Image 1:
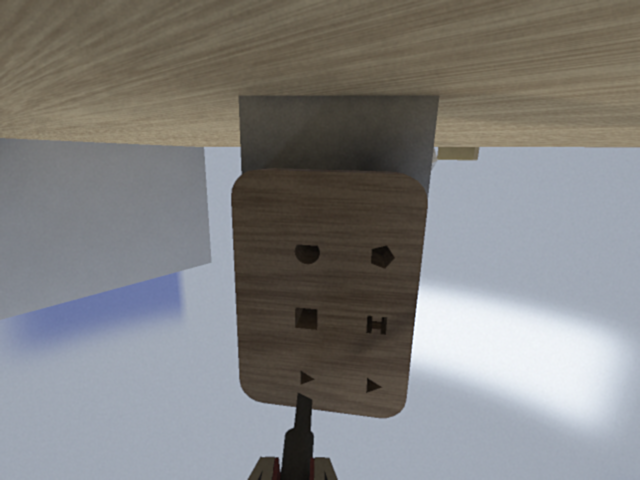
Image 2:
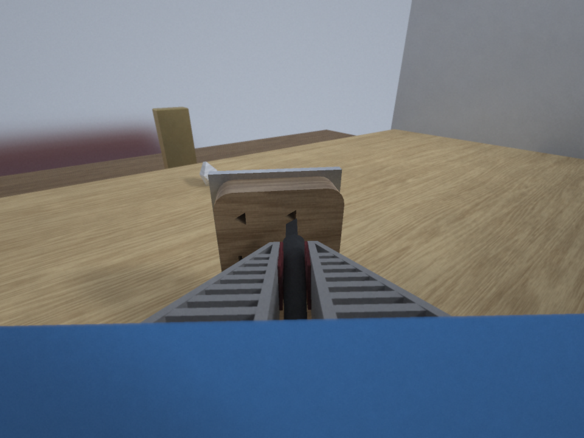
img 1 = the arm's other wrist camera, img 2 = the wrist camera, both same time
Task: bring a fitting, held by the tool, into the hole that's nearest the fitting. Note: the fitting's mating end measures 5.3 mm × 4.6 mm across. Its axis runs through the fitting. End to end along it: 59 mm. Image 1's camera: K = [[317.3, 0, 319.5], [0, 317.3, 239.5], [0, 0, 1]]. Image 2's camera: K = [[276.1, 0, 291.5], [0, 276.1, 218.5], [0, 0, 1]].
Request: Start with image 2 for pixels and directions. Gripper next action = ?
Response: Tilt the fitting's tail end 7 degrees right, pivoting on its tip. Shift the fitting 1 mm right and 1 mm farther from the camera. Then slide it straight in.
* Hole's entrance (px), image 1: (305, 378)
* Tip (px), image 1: (302, 399)
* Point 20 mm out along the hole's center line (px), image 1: (292, 426)
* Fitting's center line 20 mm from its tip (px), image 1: (297, 457)
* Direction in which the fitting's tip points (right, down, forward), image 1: [0.01, -0.24, 0.97]
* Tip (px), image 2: (293, 223)
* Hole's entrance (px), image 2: (292, 216)
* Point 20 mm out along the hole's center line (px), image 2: (299, 239)
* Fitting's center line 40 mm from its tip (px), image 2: (294, 291)
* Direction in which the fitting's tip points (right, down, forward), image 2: [-0.01, -0.47, 0.88]
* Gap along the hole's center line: 9 mm
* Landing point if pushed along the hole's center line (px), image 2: (290, 214)
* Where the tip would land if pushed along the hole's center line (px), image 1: (307, 380)
